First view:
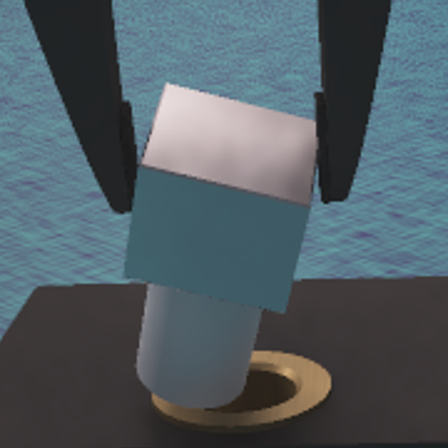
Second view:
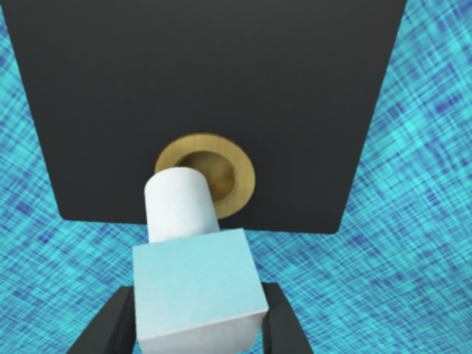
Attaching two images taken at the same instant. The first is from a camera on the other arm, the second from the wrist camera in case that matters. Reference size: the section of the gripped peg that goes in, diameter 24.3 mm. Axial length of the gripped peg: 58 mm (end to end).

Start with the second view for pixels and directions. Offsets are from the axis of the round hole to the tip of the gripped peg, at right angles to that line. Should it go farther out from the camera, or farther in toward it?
Farther in toward the camera, 4 mm.
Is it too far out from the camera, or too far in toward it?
Too far out from the camera, 4 mm.
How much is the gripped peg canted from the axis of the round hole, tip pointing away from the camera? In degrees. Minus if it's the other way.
-12
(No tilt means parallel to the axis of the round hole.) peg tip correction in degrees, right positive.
18
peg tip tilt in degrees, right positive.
-18
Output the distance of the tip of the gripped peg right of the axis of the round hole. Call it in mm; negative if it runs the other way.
-10
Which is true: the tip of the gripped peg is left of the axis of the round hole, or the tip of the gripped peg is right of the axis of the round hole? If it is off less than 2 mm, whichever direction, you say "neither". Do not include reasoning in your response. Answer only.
left
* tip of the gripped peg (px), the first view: (191, 371)
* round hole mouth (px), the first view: (241, 386)
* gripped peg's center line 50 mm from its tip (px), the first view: (228, 178)
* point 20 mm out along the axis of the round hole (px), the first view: (234, 302)
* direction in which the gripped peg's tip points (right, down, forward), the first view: [-0.26, 0.68, 0.68]
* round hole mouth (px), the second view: (204, 180)
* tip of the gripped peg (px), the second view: (176, 189)
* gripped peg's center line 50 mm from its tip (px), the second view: (199, 315)
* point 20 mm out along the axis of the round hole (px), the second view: (199, 211)
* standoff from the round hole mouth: 5 mm
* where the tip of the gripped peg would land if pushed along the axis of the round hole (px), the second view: (178, 183)
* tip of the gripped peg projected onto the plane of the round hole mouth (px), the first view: (193, 390)
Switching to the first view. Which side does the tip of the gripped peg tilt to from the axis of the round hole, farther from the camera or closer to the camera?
farther
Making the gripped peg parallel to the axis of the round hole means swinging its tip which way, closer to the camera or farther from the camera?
closer
